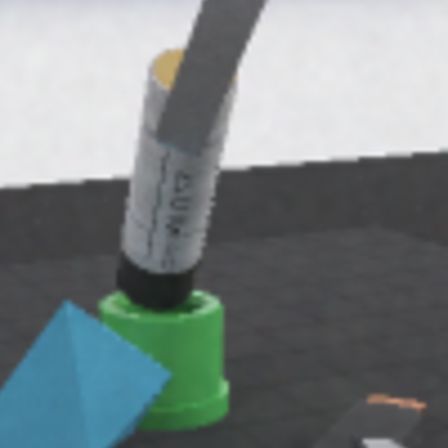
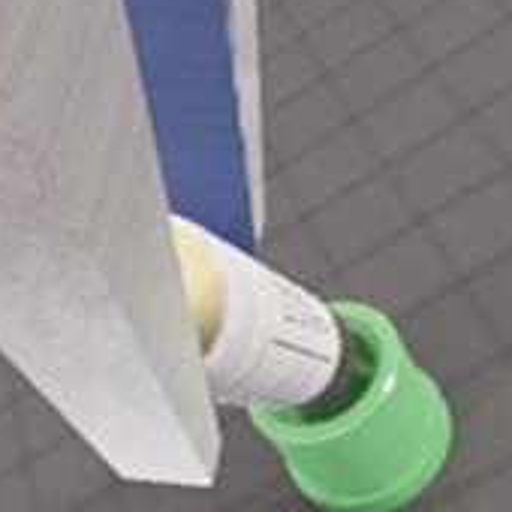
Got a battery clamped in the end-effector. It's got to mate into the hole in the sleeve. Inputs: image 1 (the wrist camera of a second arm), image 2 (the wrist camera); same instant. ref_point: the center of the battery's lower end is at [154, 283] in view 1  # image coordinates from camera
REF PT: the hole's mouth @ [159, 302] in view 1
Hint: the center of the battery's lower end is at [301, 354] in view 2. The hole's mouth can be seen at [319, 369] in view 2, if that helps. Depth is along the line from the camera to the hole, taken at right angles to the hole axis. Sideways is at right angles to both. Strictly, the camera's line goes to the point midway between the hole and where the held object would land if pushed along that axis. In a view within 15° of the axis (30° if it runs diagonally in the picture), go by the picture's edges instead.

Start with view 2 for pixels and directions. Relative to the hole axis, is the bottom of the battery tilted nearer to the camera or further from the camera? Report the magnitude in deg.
32° further
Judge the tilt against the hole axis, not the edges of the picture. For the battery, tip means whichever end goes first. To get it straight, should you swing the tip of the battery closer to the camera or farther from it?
closer
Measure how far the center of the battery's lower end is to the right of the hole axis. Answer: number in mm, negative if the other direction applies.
-1
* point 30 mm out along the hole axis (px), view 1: [158, 193]
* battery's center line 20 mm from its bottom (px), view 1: [164, 229]
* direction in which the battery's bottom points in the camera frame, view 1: [-0.09, 0.76, 0.65]
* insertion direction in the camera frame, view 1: [0.02, 0.99, 0.15]
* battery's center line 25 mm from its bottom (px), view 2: [263, 342]
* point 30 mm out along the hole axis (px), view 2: [249, 271]
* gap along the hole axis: 6 mm
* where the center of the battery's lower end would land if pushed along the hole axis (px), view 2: [312, 370]
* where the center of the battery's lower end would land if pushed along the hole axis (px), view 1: [154, 302]
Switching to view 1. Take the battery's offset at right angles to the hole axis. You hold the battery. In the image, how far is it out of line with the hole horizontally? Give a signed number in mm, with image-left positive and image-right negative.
+1 mm
